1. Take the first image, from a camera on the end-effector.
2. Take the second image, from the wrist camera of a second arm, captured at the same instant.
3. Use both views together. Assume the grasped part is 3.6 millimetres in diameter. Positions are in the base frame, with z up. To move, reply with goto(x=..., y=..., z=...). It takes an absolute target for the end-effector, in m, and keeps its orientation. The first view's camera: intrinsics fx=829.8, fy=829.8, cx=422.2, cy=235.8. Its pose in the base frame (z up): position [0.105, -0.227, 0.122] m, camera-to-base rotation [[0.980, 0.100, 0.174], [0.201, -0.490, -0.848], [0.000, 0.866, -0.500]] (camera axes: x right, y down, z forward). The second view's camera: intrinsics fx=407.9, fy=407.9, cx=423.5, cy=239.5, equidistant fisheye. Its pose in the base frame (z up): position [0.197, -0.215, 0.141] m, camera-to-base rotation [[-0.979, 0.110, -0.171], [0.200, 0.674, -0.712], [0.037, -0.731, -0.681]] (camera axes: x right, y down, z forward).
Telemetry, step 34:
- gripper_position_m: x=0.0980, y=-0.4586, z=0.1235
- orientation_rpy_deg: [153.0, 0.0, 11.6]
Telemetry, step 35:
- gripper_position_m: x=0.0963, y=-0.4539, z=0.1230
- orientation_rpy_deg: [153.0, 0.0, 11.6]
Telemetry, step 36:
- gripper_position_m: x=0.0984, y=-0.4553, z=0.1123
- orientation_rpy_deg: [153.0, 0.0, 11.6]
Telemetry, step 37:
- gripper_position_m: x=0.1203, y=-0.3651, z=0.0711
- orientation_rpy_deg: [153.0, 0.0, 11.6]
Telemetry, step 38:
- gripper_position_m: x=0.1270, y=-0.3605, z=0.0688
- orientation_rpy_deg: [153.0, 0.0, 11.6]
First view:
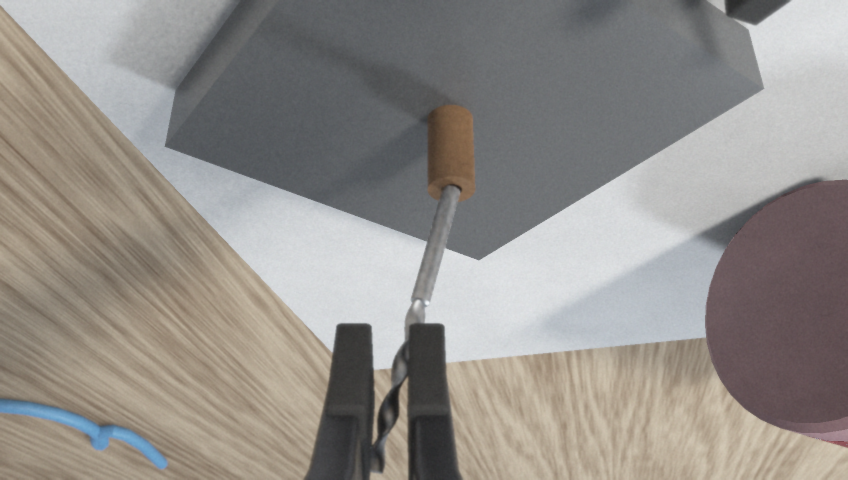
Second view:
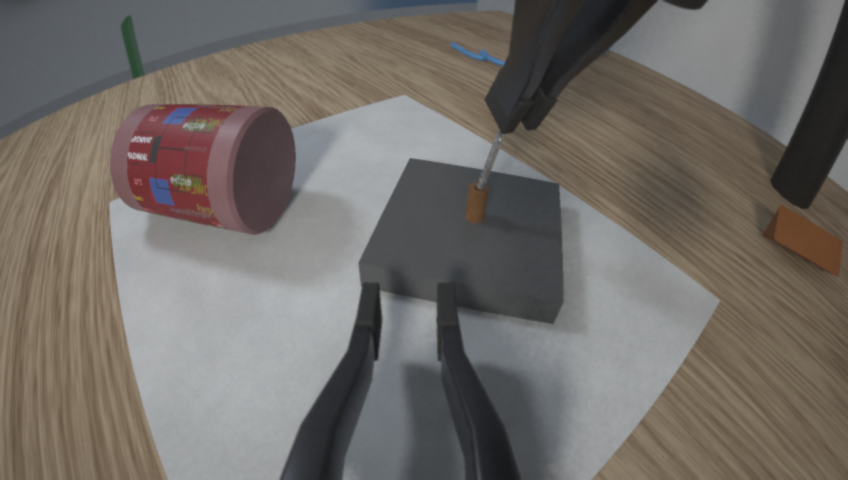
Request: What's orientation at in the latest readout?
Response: [153.0, 0.0, 11.6]
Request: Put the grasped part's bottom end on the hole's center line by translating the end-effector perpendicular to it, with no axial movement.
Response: goto(x=0.1272, y=-0.3614, z=0.0688)
